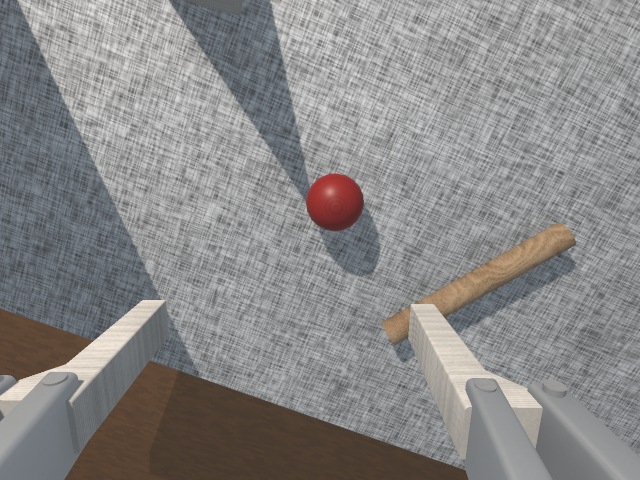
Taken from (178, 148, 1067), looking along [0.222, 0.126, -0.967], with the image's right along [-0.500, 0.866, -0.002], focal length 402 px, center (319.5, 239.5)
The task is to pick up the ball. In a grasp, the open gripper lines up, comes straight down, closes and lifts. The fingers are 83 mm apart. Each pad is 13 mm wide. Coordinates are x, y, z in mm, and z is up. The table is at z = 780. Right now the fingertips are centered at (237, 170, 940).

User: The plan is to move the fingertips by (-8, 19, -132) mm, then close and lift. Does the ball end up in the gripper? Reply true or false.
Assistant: false

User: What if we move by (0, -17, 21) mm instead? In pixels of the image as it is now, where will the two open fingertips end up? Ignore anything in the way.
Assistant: (84, 323) and (374, 328)

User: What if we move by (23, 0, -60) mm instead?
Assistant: (192, 301) and (358, 304)

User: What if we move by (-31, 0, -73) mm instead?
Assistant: (246, 204) and (412, 206)

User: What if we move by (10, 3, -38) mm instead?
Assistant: (195, 300) and (383, 302)
